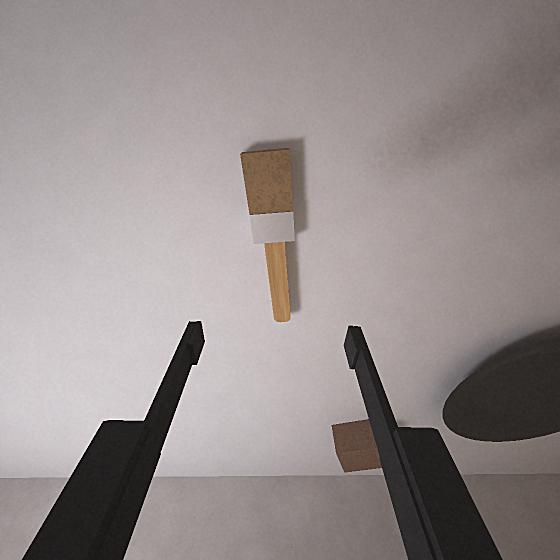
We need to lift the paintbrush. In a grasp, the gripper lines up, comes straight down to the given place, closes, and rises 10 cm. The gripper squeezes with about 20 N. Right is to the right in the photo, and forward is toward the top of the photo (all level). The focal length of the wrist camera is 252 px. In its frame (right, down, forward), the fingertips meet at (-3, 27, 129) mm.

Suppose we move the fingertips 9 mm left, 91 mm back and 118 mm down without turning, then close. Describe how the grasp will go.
It's held firmly, and lifts cleanly.

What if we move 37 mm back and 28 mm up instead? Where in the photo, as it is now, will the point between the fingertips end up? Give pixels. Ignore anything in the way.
(274, 428)

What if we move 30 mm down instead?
(276, 297)

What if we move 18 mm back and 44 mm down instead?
(276, 306)

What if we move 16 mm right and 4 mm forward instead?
(306, 328)
